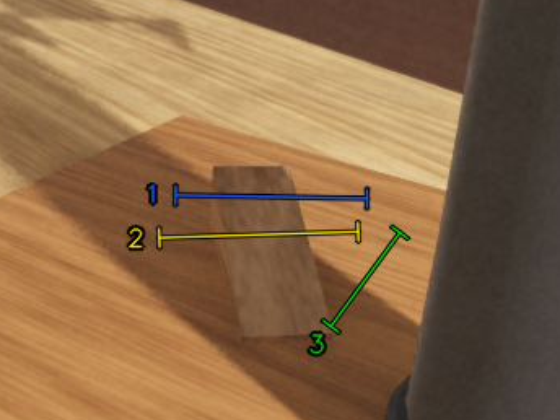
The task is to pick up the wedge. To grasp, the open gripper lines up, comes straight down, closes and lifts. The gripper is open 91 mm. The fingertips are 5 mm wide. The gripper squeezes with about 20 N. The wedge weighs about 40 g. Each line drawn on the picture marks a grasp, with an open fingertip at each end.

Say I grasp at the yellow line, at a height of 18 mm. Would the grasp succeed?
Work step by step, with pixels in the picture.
Open fingertips: (159, 237) and (358, 231)
Way in: clear.
The fingers overlap it by 4 mm from their tips.
Width at the pads: 36 mm
Once gripped, the pads press on it head-on.
Weight: about 40 g
Center of mass: (261, 241), 5 mm horizontally from the middle of where it's gripped
The pads can hold that.
Answer: Yes
